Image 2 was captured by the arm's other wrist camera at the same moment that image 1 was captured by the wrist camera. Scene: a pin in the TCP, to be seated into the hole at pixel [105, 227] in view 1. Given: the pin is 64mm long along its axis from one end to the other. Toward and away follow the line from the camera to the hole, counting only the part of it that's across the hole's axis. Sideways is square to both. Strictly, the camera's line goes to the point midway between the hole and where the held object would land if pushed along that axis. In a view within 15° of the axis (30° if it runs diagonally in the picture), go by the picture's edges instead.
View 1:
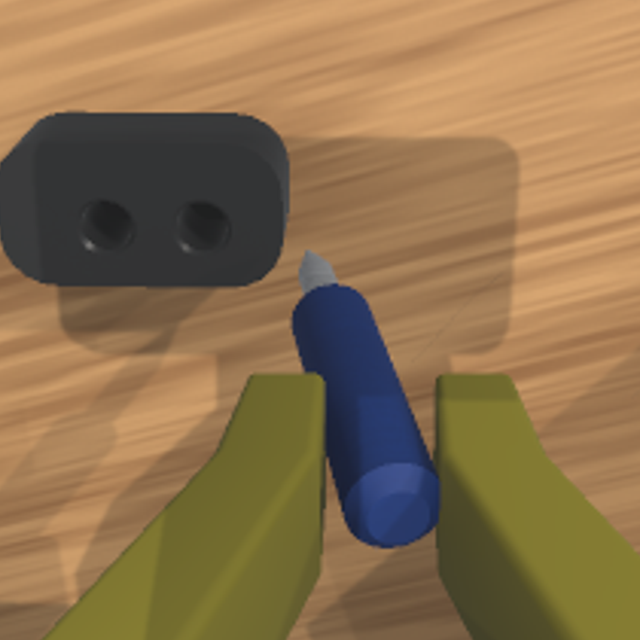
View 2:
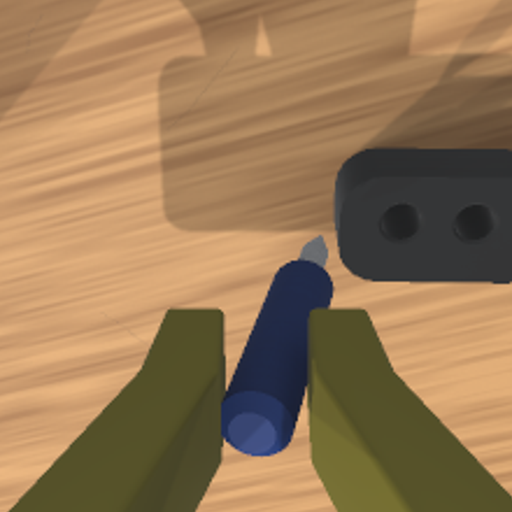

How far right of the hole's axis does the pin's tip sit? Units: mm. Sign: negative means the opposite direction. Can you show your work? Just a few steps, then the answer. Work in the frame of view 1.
Tip at (308, 252), hole at (105, 227)
Gap along the axis ≈ 7.6 mm
Pushed straight in, it lands at (310, 232)
Its miss has a component of 195.6 px right
Scale that way ≈ 6.76 px/mm
Offset = 195.6 / 6.76 = 28.9 mm
=> 28.9
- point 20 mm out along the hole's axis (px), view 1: (76, 281)
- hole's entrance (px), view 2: (475, 223)
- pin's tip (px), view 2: (320, 237)
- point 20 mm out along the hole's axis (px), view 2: (497, 272)
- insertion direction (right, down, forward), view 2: [0.03, -0.48, 0.87]
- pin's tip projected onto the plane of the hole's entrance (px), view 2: (318, 219)
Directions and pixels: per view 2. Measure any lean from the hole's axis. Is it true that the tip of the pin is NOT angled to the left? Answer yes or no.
yes
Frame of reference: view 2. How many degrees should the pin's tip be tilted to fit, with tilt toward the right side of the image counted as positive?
-10°
